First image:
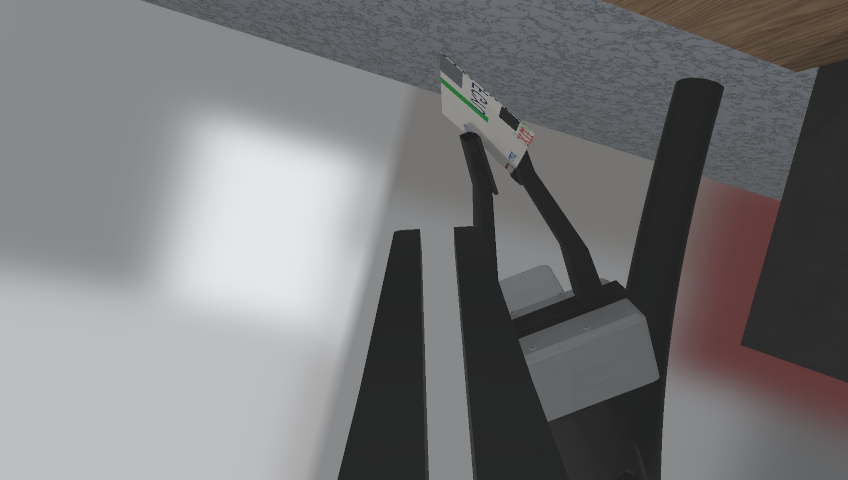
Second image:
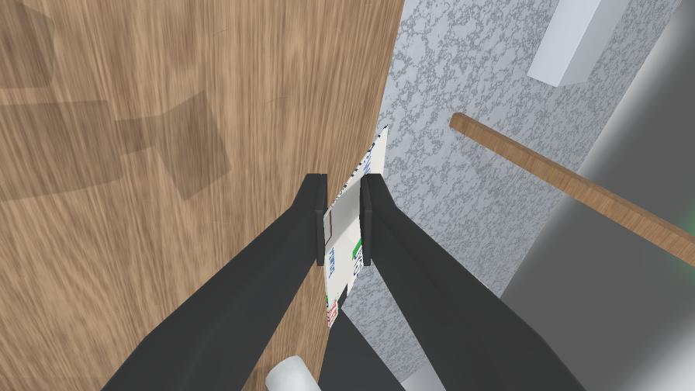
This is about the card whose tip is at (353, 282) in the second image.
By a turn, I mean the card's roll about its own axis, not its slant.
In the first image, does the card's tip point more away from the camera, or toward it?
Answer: Toward
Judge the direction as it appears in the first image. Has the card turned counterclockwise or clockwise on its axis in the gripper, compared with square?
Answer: Counterclockwise
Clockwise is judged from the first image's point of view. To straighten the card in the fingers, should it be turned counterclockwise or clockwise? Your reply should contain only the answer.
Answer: Clockwise
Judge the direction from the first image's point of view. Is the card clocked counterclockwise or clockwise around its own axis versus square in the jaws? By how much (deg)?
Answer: Counterclockwise, 27°
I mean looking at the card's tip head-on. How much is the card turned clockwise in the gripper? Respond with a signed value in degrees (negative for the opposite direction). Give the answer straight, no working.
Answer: -27
